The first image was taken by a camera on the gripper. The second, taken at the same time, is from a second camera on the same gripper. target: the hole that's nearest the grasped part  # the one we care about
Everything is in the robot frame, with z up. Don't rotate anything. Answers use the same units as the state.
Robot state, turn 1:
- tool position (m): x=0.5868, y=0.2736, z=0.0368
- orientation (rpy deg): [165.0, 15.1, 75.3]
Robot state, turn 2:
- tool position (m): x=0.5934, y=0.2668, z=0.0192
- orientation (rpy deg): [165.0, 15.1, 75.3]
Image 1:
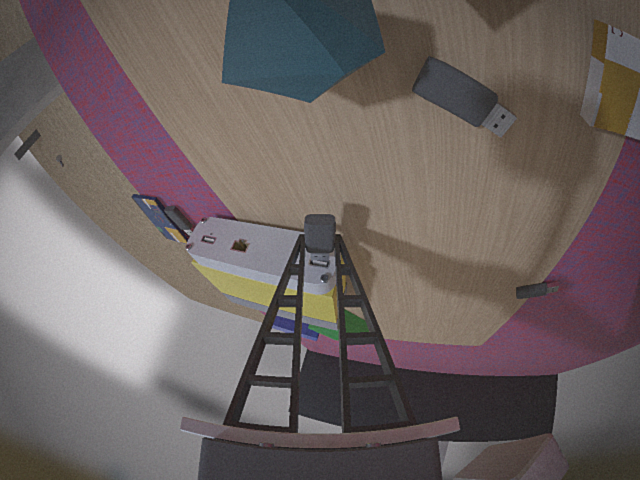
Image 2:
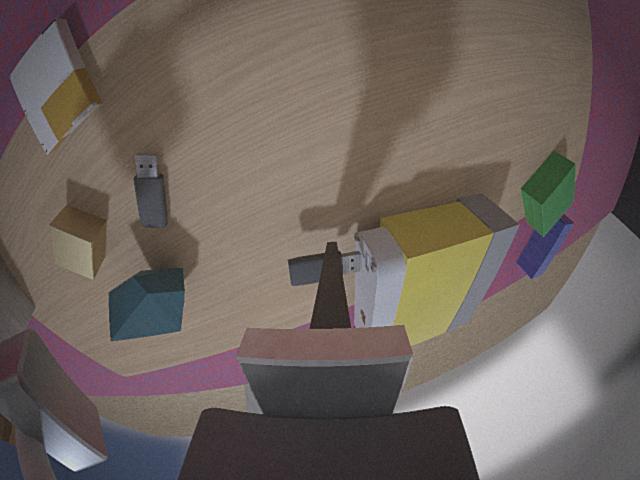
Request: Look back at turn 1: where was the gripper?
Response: x=0.5868, y=0.2736, z=0.0368
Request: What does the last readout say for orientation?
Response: [165.0, 15.1, 75.3]
